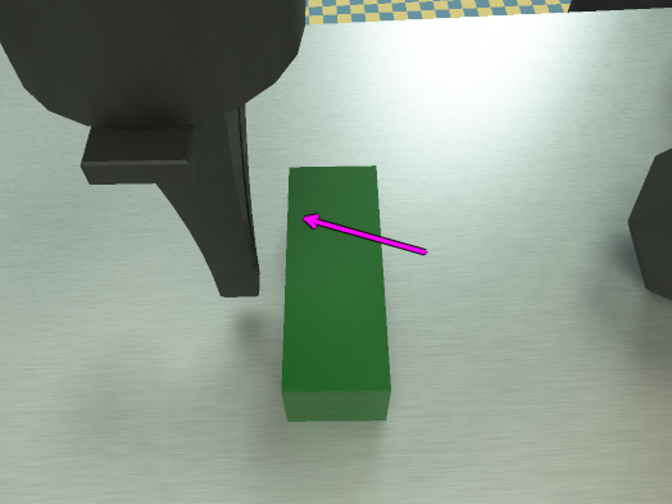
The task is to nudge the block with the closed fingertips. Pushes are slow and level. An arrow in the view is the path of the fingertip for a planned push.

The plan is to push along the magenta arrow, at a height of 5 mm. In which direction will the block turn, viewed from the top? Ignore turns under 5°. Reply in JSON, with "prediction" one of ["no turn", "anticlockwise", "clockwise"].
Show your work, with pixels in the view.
The push goes from (424, 252) to (305, 218).
In the view, it goes mostly left.
The center of mass is at (334, 285). Projected to the push's height, it's at (334, 297).
The push's line passes above the center of mass.
Pushing left, above the center of mass, turns it counterclockwise.
Answer: {"prediction": "anticlockwise"}
